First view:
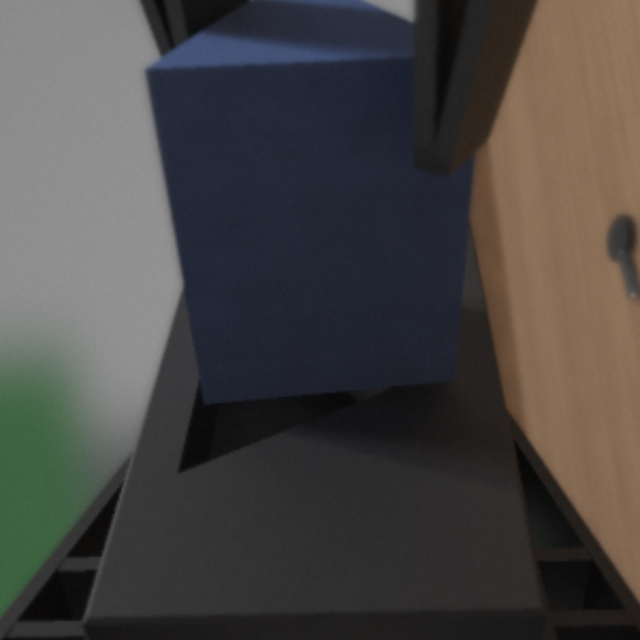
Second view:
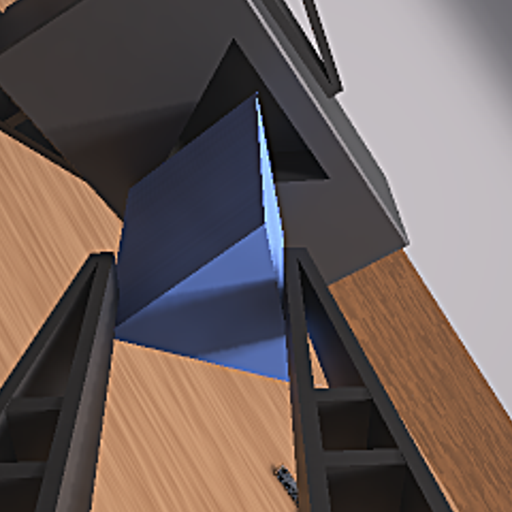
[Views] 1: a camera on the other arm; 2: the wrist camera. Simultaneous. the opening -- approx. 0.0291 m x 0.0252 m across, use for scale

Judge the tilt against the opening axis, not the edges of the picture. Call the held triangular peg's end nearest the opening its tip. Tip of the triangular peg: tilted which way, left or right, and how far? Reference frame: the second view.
2° to the right

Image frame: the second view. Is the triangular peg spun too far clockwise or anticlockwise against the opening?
clockwise

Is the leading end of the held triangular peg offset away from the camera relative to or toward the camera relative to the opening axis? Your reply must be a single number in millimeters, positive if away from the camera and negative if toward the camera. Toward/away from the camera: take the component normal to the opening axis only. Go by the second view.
+5

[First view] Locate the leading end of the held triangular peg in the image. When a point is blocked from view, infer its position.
(324, 346)

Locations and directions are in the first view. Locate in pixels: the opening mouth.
(277, 375)

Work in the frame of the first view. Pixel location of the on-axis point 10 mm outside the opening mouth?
(268, 299)

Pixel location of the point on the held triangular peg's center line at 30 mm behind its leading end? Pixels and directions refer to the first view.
(312, 79)

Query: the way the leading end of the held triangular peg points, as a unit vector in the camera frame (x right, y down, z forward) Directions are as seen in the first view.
[-0.01, 0.74, 0.68]

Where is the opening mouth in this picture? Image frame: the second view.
(238, 139)

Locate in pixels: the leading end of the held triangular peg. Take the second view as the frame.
(223, 174)

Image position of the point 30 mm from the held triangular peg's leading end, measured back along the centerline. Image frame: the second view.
(222, 295)

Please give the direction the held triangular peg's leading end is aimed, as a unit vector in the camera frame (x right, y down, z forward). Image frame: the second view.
[-0.05, -0.56, 0.83]

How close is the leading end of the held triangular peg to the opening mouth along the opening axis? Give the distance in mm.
1 mm

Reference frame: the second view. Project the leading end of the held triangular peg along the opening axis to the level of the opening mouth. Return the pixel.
(222, 169)

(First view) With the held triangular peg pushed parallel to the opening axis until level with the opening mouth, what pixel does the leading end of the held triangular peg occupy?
(324, 355)

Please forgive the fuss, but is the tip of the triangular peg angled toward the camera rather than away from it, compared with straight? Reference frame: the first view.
No

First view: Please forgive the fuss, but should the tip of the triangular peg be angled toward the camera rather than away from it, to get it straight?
Yes
